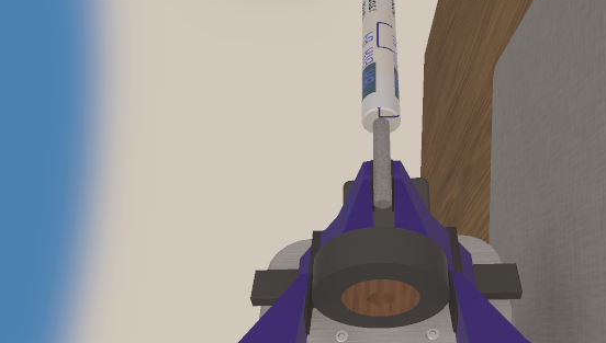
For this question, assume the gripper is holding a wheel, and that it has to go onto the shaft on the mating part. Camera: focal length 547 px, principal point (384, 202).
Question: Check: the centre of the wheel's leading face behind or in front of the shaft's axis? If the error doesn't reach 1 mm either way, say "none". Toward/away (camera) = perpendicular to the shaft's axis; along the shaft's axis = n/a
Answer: Behind
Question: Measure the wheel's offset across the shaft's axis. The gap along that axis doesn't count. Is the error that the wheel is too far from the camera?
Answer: Yes
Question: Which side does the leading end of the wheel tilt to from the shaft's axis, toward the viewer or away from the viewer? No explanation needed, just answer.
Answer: Away
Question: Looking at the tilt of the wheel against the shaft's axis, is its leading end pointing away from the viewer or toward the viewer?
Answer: Away
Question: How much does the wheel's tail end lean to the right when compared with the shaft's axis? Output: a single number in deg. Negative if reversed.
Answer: 0
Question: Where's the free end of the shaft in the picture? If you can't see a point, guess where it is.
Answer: (382, 204)
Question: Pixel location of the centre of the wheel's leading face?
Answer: (380, 263)
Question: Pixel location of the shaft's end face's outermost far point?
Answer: (382, 208)
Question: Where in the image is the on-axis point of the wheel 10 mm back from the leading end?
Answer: (380, 294)
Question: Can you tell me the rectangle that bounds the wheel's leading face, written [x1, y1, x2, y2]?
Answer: [314, 225, 446, 294]
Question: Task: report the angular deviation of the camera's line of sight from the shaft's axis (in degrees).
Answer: 54
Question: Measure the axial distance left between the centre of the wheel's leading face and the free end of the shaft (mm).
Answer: 18.6
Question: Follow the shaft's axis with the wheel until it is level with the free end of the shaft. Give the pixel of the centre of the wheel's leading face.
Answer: (379, 210)
